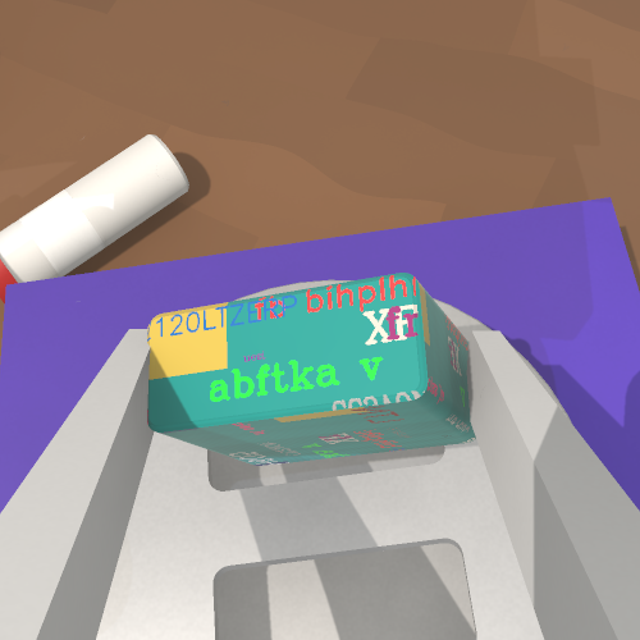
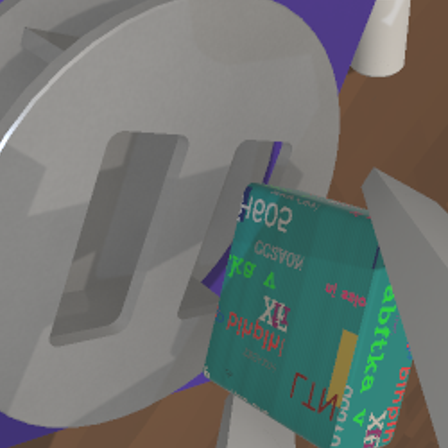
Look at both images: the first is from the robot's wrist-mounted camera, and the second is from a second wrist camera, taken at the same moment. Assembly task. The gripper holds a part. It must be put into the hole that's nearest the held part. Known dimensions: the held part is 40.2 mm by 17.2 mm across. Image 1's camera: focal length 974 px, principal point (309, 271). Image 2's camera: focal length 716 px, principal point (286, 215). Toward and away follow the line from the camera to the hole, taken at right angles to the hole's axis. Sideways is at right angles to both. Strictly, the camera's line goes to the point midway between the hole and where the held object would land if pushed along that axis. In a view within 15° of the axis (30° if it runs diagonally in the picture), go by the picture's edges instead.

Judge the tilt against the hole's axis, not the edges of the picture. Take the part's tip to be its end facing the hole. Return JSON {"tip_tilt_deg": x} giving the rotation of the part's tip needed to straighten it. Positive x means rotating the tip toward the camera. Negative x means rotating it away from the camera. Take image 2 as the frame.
{"tip_tilt_deg": 14}
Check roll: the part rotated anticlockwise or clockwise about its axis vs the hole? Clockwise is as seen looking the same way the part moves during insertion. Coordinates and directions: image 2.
Clockwise
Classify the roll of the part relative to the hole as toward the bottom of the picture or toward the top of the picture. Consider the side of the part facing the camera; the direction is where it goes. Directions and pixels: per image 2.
Up
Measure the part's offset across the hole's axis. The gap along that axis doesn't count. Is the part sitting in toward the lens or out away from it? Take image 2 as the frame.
out
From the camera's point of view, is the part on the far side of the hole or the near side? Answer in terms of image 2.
The far side
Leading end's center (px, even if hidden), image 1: (358, 403)
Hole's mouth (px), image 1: (321, 428)
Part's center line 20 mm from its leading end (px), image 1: (317, 378)
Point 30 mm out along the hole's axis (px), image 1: (299, 356)
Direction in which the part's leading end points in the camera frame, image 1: [0.35, 0.31, 0.88]
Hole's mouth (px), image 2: (235, 231)
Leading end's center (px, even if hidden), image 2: (252, 281)
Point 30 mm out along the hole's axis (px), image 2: (345, 308)
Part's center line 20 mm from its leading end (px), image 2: (323, 312)
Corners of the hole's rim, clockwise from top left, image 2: (239, 139), (295, 142), (231, 308), (174, 321)
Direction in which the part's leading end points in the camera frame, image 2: [-0.69, -0.22, 0.69]
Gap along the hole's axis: 8.4 mm
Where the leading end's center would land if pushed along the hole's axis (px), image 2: (224, 261)
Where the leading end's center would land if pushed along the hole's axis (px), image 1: (361, 422)
